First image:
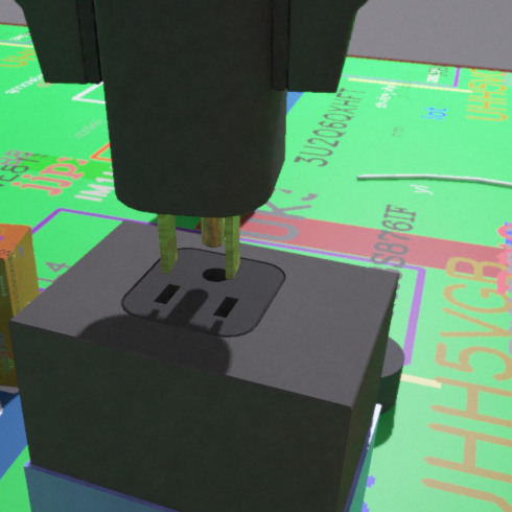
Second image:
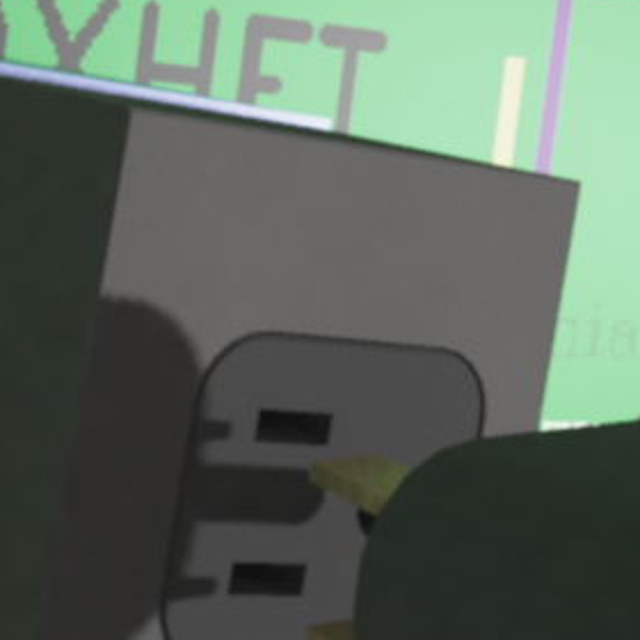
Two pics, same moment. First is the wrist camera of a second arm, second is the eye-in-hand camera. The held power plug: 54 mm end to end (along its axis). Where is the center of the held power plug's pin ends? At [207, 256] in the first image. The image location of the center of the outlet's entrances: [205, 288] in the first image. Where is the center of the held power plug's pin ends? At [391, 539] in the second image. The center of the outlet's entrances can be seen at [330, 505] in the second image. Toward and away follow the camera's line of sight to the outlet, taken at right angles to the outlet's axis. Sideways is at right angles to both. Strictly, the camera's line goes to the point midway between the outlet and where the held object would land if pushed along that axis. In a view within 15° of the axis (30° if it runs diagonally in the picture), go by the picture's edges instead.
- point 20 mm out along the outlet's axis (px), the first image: [207, 198]
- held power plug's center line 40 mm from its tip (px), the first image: [199, 51]
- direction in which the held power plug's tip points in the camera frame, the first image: [0.03, 0.84, 0.54]
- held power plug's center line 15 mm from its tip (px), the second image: [536, 616]
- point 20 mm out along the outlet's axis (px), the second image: [511, 611]
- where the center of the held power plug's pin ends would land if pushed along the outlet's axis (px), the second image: [334, 505]
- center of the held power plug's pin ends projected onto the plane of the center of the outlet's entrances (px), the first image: [206, 287]

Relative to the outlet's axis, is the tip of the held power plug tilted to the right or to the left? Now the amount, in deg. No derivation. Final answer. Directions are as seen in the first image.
right, 3°

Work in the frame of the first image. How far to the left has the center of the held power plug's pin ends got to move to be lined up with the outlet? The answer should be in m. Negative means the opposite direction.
0.0001

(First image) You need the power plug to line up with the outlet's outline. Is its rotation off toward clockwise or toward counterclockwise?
It's off toward counterclockwise.
